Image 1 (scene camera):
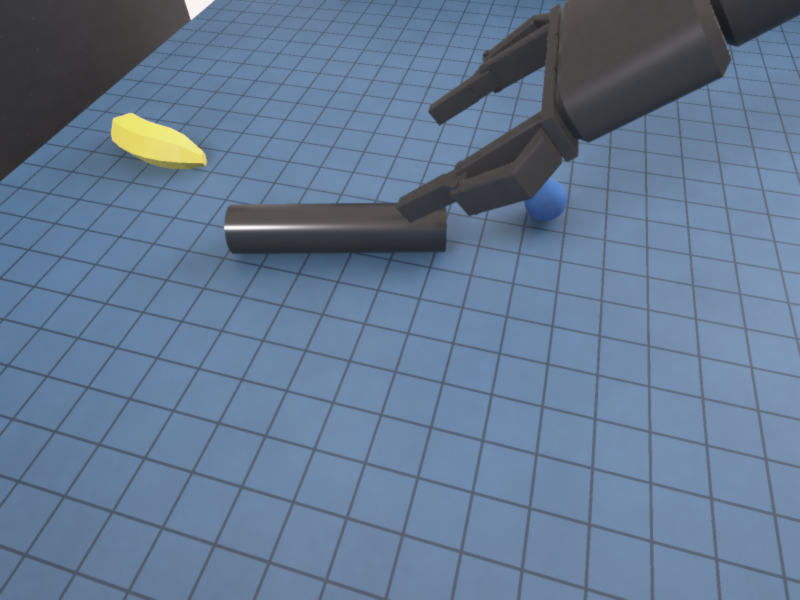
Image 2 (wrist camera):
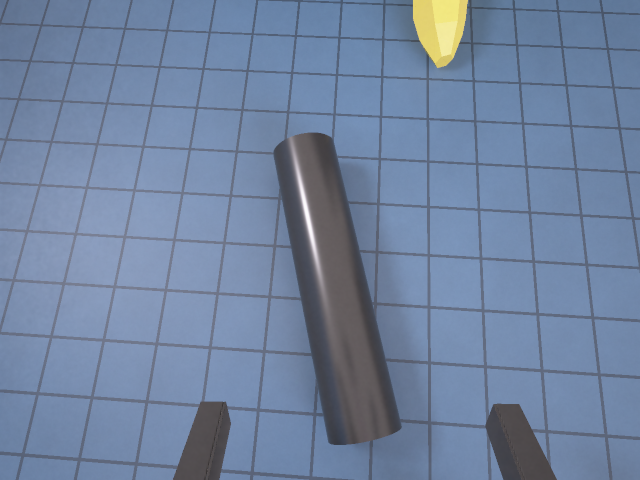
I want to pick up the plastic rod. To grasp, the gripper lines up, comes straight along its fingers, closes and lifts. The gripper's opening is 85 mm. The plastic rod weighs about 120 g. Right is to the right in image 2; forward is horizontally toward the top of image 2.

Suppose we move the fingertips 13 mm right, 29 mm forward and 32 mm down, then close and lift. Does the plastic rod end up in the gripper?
No

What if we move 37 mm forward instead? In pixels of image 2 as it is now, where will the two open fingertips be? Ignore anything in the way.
(235, 300) and (477, 301)

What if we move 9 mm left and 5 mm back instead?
(201, 429) and (463, 431)

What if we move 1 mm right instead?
(230, 412) and (490, 414)

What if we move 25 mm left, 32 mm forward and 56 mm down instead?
(207, 326) and (384, 327)
